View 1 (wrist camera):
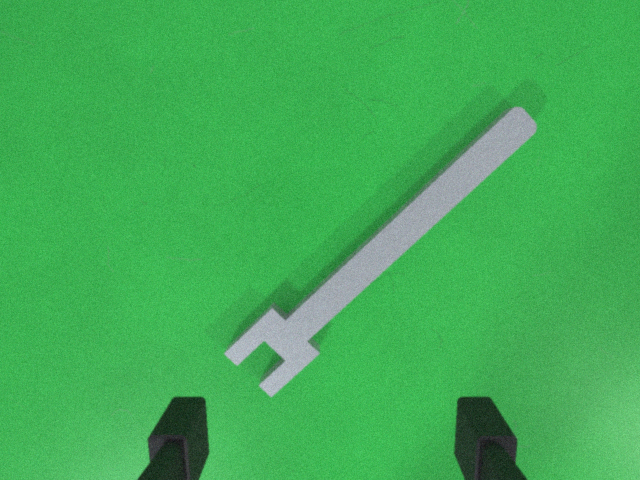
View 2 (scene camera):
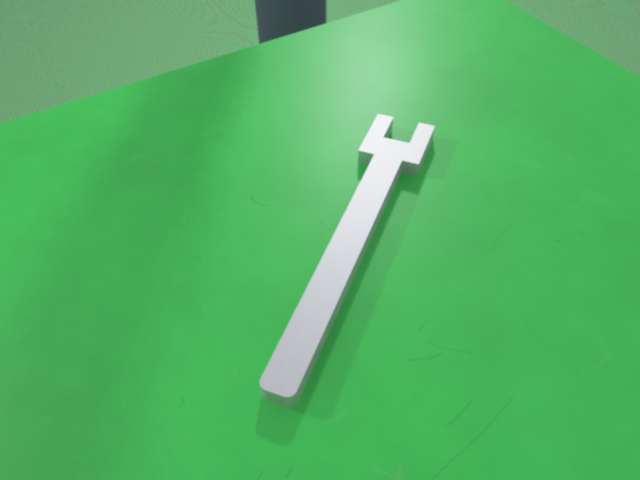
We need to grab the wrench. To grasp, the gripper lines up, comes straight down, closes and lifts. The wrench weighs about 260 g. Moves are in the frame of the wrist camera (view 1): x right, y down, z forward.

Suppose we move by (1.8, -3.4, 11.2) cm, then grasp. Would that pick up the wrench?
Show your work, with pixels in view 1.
Open fingertips: (297, 267) and (423, 266)
Their height above the table: 1.2 cm
Way in: clear.
Between the pads: nothing. They close 0.2 cm short of it.
Answer: No

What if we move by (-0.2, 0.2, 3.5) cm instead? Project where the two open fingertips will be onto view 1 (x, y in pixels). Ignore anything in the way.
(229, 388) and (418, 388)

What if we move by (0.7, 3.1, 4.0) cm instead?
(256, 468) and (441, 469)
